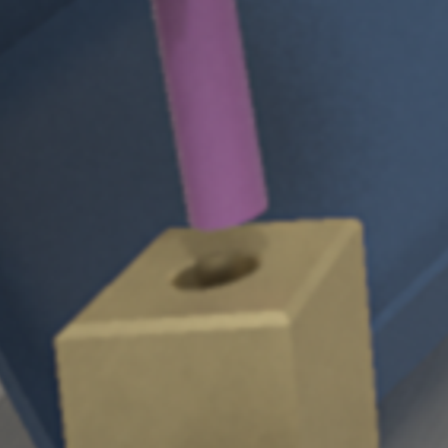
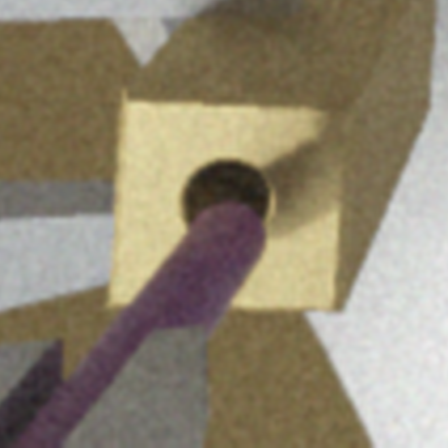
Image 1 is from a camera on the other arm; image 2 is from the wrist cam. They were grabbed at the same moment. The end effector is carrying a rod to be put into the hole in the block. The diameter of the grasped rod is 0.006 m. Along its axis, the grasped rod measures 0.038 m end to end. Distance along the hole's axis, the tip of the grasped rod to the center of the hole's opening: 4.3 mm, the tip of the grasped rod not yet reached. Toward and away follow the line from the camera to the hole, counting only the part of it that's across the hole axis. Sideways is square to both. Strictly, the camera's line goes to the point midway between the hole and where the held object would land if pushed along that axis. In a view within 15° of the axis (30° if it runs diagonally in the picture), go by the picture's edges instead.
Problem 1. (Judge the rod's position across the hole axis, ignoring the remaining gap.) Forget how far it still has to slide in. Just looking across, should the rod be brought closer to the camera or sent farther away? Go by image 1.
closer
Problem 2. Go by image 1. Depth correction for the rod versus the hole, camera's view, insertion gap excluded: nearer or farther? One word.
nearer
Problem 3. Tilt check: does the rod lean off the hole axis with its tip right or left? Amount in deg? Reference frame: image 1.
3.8 degrees right
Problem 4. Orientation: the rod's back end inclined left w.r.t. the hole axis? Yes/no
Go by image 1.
yes
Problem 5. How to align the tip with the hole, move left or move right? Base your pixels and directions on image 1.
left
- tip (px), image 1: [229, 213]
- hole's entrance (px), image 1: [215, 269]
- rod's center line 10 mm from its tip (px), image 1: [210, 100]
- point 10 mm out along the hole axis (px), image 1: [205, 154]
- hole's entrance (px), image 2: [226, 202]
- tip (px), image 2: [227, 241]
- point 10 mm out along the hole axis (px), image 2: [185, 267]
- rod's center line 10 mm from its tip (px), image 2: [181, 303]
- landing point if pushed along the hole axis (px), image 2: [243, 214]
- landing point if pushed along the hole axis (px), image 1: [233, 261]
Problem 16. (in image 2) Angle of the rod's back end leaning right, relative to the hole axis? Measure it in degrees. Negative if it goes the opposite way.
-1.5
